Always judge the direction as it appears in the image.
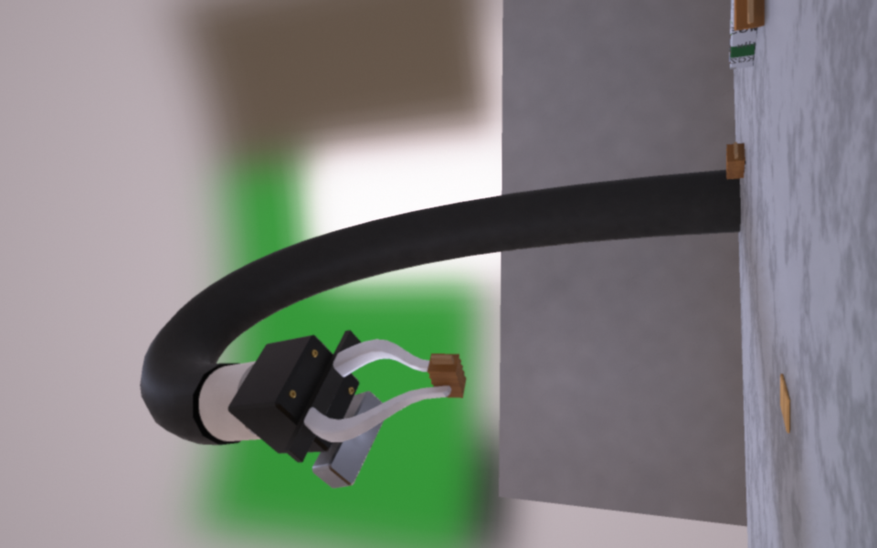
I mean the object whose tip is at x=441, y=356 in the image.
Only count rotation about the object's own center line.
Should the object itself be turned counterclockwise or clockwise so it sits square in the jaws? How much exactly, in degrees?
7 deg clockwise
